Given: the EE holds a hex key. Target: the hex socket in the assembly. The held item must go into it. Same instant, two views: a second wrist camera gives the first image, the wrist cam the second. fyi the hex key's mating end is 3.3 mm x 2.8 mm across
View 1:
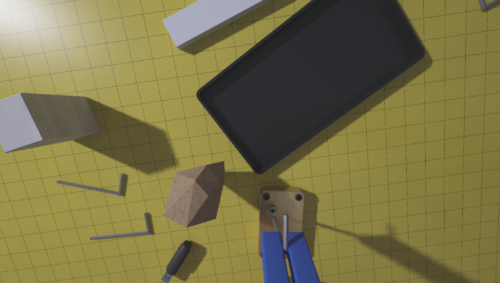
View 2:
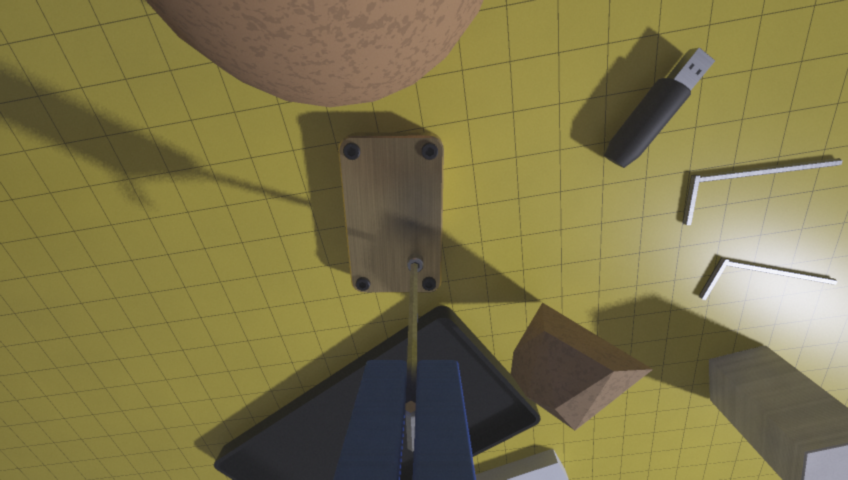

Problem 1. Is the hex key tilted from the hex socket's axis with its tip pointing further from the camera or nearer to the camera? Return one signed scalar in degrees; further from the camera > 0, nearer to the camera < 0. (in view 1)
+12

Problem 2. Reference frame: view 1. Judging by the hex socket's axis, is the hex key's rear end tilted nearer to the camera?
Yes

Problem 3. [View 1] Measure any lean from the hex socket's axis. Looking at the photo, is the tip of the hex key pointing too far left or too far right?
It's pointing too far left.

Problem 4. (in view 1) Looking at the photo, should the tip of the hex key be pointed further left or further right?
It should be pointed further right.

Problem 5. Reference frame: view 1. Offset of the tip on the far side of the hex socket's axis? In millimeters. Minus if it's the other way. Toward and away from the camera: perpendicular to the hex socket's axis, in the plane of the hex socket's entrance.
+3.1

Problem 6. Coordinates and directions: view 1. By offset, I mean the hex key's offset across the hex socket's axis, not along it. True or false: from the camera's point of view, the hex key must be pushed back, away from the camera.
False

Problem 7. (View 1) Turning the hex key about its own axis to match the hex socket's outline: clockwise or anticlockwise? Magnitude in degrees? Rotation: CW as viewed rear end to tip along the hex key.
Hard to tell from this view: somewhere between 26° clockwise and 8° anticlockwise. A closer look or another angle would help.
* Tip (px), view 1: [273, 217]
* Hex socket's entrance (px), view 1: [272, 210]
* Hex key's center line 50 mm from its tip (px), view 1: [283, 243]
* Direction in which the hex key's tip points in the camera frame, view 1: [-0.01, 0.06, 1.00]
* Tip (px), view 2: [414, 265]
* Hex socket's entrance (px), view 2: [415, 265]
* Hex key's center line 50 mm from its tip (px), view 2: [411, 380]
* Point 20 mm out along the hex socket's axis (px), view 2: [413, 292]
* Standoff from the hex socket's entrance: 5.7 mm
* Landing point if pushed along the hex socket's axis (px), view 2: [414, 259]
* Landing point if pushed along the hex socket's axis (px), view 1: [273, 214]
